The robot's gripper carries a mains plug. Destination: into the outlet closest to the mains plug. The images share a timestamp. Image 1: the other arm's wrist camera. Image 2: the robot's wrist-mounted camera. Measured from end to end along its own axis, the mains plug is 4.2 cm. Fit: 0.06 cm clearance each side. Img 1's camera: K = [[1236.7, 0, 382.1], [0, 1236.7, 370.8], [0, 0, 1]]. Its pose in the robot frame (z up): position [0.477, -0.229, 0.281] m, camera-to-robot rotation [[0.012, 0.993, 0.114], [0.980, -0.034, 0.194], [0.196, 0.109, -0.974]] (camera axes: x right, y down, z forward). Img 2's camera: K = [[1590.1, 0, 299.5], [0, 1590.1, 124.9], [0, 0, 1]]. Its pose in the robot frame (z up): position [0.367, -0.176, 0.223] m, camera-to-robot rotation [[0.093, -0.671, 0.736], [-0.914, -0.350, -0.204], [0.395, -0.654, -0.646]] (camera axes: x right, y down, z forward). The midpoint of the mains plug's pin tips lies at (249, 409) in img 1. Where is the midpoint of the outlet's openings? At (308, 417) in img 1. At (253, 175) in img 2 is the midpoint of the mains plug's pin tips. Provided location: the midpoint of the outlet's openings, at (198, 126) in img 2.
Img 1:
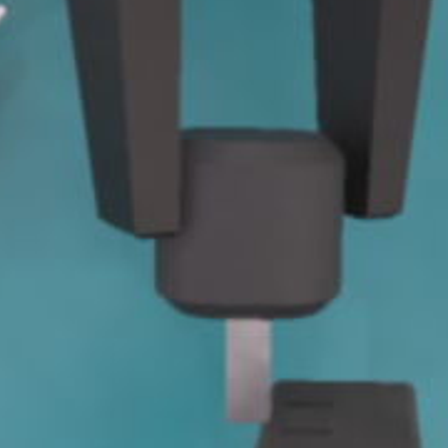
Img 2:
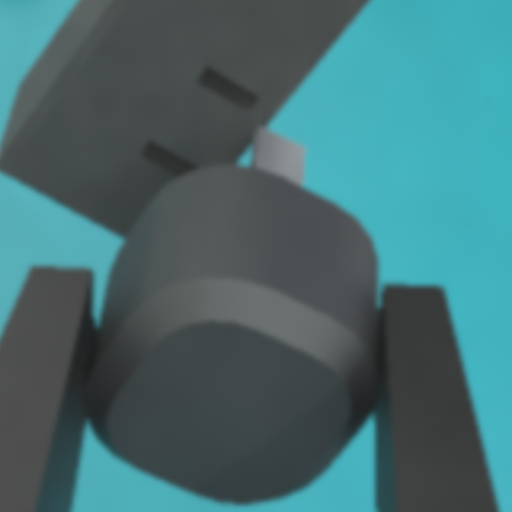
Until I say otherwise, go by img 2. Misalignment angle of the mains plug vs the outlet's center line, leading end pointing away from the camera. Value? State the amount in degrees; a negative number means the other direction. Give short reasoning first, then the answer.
If it were straight, the mains plug would be seen about 35° from end-on
It's seen about 35° from end-on
Its back end leans 35 - 35 = 0°
=> 0
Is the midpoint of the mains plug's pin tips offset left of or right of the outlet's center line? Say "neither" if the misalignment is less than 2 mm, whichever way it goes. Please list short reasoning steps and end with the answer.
Leading end at (253, 175), outlet at (198, 126)
Gap along the axis ≈ 0.5 mm
Pushed straight in, it lands at (253, 173)
Its miss has a component of 59.5 px right
Scale that way ≈ 8.28 px/mm
Offset = 59.5 / 8.28 = 7.2 mm
=> right
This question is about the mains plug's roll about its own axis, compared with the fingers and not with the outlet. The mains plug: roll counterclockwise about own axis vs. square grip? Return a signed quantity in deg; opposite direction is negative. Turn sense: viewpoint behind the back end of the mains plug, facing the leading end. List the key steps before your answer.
Across its leading end, its midline runs from (230, 164) to (275, 187)
Square in the fingers, that would run from (227, 174) to (279, 177)
So it's rolled about 28° clockwise
=> -28
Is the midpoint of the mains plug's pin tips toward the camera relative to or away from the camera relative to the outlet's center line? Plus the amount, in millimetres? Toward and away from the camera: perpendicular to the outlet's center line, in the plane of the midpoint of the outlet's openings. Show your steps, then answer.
Img 2: leading end at (253, 175), outlet at (198, 126)
Img 1: leading end at (249, 409), outlet at (308, 417)
Let g be the gap along the axis, d the offset away from img 2's camera, and s the offset to the right in img 2
s ≈ 7.2 mm
In img 2 it looks 5.1 mm out along the axis: 0.55 g + 0.84 d - 0.03 s = 5.1
In img 1 it looks 1.2 mm out along the axis: 0.95 g + 0.29 d - 0.14 s = 1.2
Solving: g = 0.5 mm, d = 6.0 mm
=> away, 6.0 mm
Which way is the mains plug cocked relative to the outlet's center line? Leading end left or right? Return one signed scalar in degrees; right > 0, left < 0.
1
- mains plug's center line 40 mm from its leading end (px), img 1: (249, 147)
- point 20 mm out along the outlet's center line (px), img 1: (308, 290)
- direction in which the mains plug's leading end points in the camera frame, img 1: [-0.03, 0.96, 0.27]
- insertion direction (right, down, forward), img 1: [-0.02, 0.96, 0.29]
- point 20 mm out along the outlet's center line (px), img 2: (185, 225)
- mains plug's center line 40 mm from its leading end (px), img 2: (229, 403)
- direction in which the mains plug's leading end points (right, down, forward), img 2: [0.04, -0.55, 0.84]
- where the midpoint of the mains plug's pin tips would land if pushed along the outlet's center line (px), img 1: (249, 412)
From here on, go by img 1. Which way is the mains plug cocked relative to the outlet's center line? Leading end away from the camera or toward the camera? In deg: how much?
toward, 1°
